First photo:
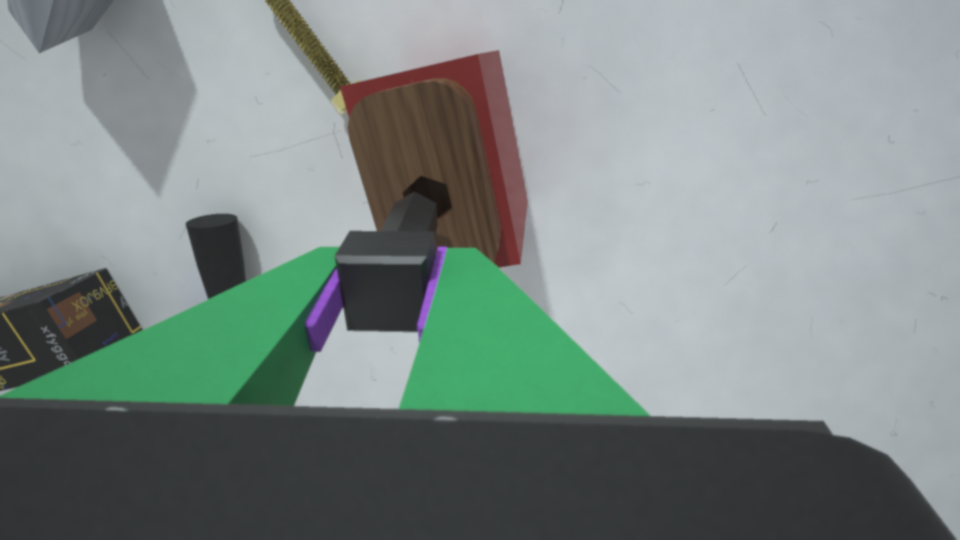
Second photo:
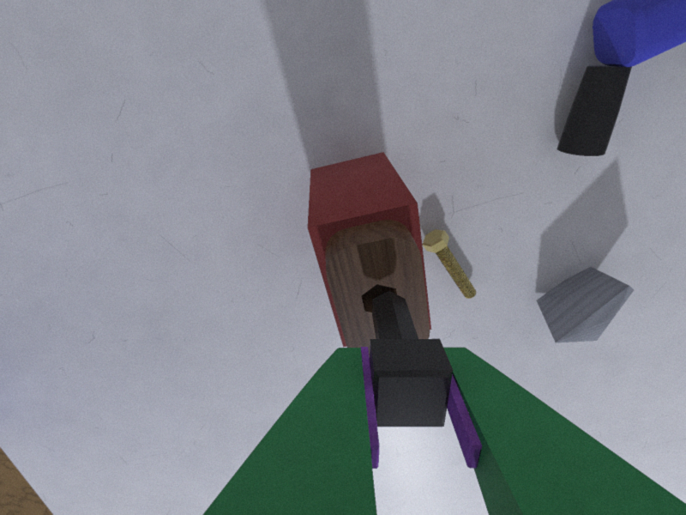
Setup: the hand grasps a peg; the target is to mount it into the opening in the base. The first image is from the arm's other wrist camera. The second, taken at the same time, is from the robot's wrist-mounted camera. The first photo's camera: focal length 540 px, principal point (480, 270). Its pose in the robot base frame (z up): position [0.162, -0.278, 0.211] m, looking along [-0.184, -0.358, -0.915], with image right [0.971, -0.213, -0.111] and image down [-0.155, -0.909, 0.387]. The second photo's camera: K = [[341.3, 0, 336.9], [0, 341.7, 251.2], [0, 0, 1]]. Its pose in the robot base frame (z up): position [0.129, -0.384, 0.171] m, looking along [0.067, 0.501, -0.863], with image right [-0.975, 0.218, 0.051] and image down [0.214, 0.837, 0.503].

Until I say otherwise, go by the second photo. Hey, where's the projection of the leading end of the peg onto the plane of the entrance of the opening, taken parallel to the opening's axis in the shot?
(385, 295)
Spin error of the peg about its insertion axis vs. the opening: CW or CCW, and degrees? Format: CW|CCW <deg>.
CW 12
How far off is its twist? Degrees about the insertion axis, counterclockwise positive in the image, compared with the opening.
-12
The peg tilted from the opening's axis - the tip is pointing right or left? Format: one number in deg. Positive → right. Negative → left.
1
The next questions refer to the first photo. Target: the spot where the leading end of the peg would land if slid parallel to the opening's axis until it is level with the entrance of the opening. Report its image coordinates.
(421, 207)
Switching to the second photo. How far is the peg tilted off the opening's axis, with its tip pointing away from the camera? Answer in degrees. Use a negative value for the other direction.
7
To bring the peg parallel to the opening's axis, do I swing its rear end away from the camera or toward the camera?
Away
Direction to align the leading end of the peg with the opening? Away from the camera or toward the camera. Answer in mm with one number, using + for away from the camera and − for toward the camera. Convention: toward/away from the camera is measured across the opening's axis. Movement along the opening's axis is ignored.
1
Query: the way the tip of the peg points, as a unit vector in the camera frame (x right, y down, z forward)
[0.01, -0.40, 0.92]
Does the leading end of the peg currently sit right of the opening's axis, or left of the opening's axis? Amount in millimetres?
Right, 2 mm
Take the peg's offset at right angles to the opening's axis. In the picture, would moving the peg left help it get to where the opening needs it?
Yes
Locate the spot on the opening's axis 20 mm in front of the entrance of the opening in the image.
(391, 343)
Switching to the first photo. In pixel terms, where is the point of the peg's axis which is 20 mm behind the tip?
(402, 250)
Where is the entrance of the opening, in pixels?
(427, 201)
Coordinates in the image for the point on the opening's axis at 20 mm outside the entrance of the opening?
(409, 225)
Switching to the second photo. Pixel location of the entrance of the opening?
(380, 300)
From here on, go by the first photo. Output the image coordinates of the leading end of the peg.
(416, 213)
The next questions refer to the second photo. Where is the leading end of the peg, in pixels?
(388, 305)
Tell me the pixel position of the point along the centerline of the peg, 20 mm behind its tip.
(397, 346)
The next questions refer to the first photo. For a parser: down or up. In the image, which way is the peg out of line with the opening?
down
